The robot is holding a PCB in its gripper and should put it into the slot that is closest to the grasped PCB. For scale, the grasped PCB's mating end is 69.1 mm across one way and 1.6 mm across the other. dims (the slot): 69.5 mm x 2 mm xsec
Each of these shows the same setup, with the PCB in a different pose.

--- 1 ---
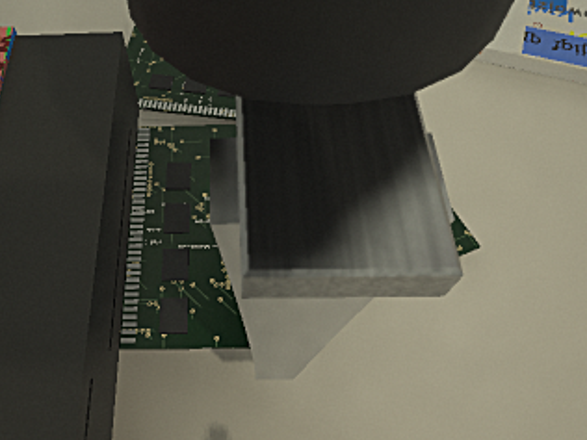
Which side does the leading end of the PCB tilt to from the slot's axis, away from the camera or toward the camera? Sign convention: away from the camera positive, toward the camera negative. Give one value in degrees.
0
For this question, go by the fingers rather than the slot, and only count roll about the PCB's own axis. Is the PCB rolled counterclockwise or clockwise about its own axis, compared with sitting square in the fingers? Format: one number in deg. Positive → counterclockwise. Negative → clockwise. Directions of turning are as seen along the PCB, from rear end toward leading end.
0
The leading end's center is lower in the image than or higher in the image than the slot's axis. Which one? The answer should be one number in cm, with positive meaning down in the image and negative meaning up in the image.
-0.02

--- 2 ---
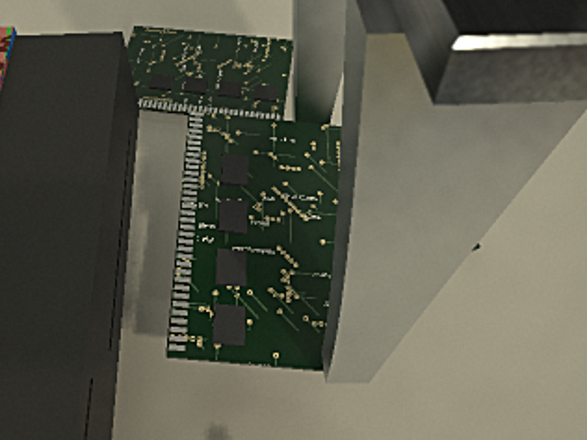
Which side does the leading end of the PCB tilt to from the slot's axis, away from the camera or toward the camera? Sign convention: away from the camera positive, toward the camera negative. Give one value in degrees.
-6
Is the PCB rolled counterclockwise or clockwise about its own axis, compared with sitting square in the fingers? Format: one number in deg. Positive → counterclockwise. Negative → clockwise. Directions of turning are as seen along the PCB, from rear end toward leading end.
10
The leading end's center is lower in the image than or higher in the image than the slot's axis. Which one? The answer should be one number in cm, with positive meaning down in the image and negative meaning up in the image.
-0.19

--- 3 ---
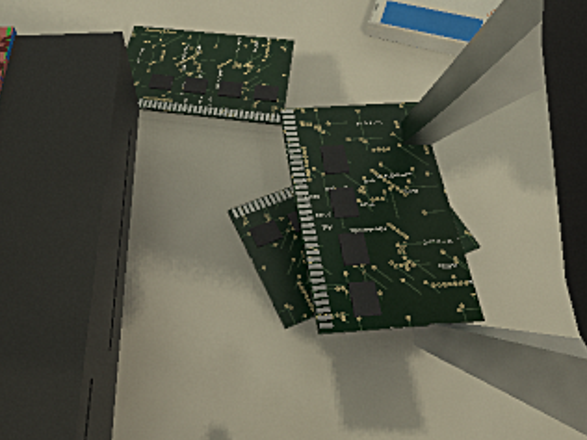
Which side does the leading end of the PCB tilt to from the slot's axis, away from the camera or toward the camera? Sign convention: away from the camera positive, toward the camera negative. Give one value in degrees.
-7
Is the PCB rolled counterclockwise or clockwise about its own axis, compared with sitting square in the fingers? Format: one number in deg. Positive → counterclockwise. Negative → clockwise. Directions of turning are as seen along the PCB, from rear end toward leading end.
-16
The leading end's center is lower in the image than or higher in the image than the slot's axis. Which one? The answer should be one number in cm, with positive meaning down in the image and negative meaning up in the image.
-0.32

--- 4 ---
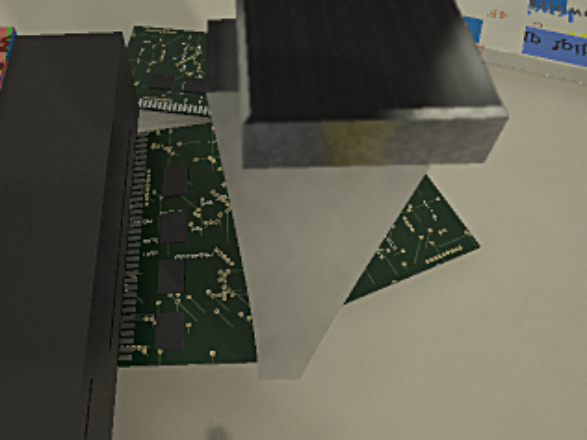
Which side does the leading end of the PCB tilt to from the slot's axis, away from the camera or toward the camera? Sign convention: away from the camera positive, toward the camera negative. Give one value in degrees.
10
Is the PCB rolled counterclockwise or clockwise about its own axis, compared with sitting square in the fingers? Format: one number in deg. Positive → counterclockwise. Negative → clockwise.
9
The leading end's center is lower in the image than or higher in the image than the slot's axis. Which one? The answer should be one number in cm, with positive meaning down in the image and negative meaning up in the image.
0.32

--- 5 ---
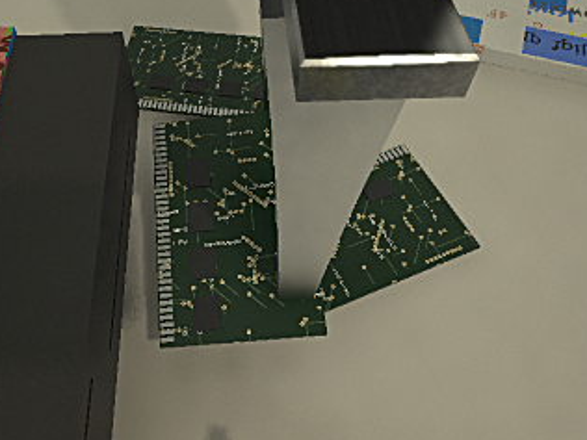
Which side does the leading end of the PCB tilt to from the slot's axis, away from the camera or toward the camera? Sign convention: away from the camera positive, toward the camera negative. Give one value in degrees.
3
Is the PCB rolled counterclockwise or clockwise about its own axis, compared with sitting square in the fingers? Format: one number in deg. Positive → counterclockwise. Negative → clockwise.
15
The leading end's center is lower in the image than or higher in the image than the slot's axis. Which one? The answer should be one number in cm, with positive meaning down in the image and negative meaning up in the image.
0.05

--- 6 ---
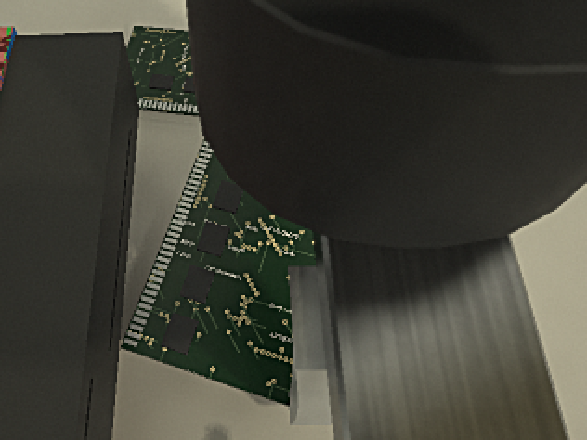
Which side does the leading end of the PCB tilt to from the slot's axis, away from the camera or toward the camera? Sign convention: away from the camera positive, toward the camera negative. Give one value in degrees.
7
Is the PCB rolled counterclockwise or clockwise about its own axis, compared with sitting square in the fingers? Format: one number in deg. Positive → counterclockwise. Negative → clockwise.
0
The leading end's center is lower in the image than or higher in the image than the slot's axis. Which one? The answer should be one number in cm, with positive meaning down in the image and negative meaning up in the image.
0.17

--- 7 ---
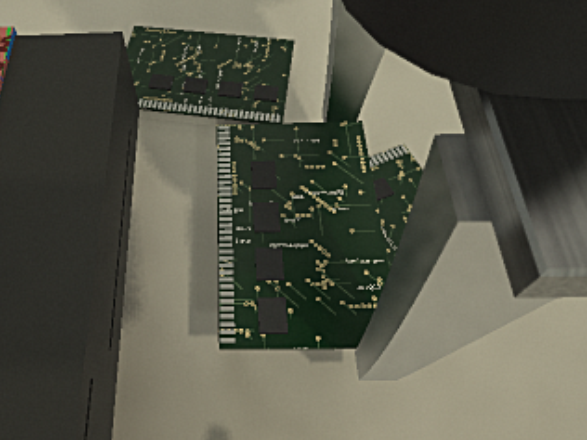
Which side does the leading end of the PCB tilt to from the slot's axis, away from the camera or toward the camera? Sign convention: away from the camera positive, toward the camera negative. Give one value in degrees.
0
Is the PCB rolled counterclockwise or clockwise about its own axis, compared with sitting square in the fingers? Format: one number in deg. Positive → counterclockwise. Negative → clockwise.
0
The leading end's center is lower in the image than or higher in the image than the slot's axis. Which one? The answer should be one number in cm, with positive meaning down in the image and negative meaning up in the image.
0.00
